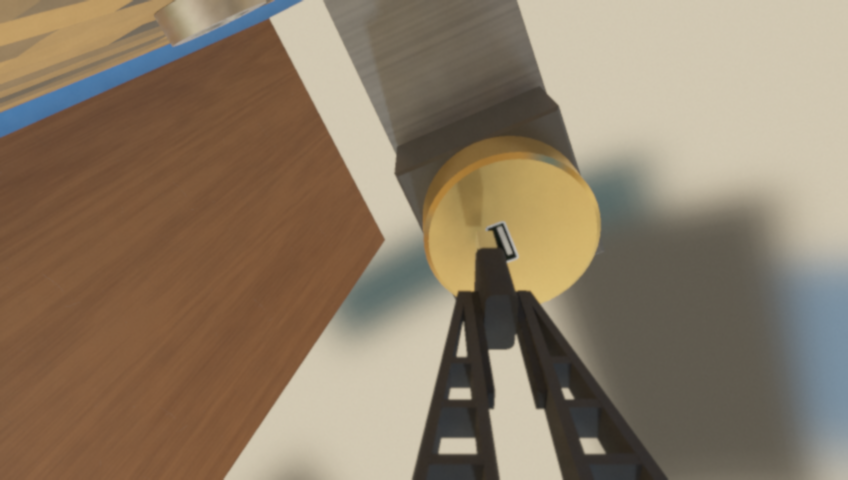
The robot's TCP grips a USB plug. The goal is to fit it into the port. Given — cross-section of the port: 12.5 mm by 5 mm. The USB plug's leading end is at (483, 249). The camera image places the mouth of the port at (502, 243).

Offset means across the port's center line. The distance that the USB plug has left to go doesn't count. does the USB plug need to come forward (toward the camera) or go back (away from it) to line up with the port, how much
back, 3 mm

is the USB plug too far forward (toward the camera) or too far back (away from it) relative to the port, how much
too far forward, 3 mm

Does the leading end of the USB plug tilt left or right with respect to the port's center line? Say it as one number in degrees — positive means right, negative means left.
0

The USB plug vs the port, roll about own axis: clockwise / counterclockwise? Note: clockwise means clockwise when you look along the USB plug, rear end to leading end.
clockwise

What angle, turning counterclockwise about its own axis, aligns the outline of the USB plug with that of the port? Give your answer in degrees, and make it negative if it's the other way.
23

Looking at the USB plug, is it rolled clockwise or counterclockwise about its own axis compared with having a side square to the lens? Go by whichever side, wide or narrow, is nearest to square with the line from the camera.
clockwise

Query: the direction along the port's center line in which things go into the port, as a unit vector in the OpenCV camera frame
[-0.02, -0.46, 0.89]

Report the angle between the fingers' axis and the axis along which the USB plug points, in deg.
3°

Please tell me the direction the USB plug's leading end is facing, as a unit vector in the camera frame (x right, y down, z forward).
[-0.02, -0.46, 0.89]

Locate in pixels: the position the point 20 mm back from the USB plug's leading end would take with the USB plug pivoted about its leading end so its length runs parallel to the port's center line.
(492, 288)

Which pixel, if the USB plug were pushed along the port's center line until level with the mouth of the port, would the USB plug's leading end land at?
(480, 238)

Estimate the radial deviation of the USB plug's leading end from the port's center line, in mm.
7 mm

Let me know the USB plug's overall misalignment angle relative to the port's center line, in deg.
0°
